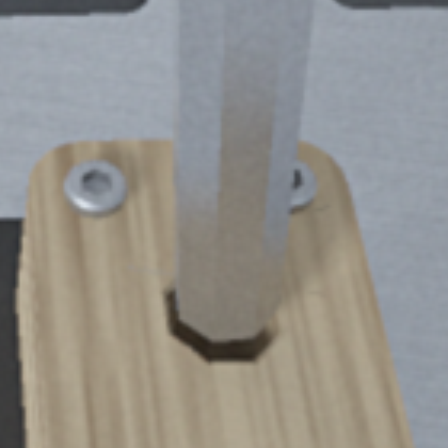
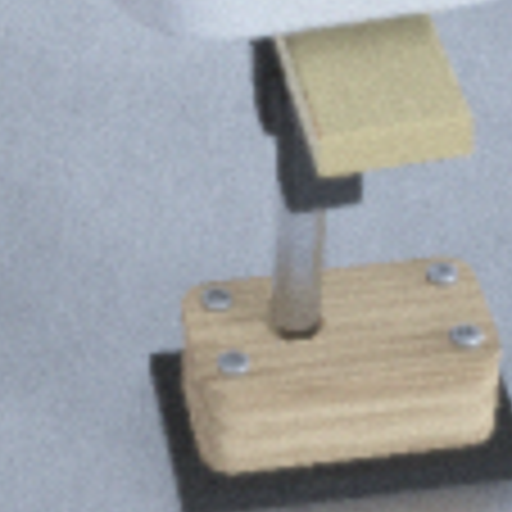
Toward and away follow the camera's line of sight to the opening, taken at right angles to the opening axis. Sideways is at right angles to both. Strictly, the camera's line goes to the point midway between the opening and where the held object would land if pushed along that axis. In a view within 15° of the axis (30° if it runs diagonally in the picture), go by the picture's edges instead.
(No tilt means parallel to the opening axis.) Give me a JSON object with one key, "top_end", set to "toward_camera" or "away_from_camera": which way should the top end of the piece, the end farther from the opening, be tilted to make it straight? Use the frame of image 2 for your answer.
{"top_end": "away_from_camera"}
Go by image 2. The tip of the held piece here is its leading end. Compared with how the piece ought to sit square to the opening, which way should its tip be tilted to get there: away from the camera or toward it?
Toward it
